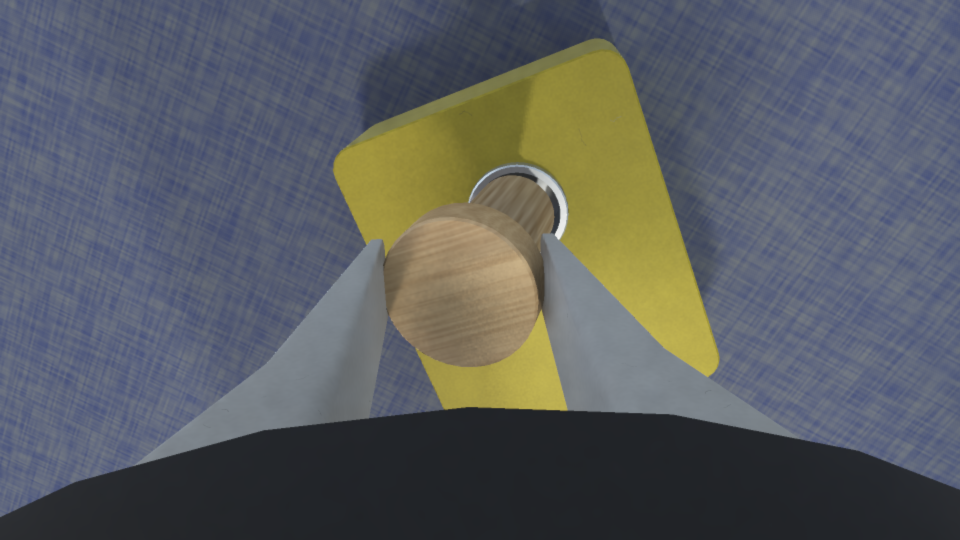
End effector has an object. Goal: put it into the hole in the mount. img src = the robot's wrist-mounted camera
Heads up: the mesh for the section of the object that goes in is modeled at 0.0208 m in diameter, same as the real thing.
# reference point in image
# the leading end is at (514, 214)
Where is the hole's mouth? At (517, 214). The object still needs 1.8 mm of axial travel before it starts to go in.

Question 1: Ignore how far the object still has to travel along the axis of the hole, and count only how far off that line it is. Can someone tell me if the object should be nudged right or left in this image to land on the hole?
It should be nudged right.
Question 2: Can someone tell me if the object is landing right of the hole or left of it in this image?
It's landing left of it.
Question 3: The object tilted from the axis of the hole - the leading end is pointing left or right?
Right
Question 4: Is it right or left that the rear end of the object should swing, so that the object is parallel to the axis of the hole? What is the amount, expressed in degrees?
9 degrees right
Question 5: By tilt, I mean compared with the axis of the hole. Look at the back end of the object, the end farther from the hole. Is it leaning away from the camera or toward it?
Away
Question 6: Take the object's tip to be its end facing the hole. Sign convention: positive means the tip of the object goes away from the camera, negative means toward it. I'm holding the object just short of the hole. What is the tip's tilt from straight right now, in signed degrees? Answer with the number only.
-2
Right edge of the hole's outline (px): (559, 222)
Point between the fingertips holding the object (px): (463, 271)
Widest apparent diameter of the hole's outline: 86 px
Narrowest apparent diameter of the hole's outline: 81 px
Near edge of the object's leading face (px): (521, 176)
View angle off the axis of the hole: 18 degrees
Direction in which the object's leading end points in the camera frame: [0.27, -0.37, 0.89]
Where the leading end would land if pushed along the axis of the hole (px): (514, 212)
